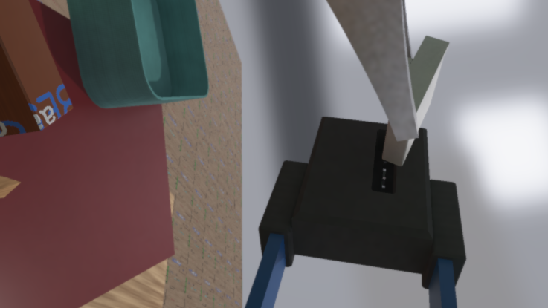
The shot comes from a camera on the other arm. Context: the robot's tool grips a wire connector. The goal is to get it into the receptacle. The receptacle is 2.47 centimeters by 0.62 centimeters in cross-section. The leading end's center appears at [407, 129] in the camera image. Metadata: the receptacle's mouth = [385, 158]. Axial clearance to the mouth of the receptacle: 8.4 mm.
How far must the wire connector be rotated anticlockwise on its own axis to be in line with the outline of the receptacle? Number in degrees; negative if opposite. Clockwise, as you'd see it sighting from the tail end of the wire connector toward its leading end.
18
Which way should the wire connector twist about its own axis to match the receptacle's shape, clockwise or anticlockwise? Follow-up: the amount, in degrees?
anticlockwise, 18°
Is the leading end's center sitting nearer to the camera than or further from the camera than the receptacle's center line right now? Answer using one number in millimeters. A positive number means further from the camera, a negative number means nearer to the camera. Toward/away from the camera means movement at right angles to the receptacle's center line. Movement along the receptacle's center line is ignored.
4
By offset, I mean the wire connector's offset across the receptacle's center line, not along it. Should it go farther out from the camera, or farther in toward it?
Farther in toward the camera, 4 mm.
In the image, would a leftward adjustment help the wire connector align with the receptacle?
Yes
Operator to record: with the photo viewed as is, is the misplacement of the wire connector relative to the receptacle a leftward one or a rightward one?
Rightward
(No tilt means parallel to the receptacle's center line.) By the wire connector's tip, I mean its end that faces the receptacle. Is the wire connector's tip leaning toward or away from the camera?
It's leaning away from the camera.
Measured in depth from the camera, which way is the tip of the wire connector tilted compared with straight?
Away from the camera
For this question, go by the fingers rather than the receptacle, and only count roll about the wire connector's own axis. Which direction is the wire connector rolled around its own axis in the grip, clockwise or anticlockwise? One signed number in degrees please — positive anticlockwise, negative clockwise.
-18
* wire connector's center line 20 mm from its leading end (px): [419, 76]
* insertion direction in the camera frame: [-0.03, 0.79, 0.61]
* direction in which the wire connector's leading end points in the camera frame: [0.00, 0.64, 0.77]
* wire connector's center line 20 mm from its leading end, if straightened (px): [419, 65]
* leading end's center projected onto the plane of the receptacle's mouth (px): [403, 152]
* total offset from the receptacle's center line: 6 mm
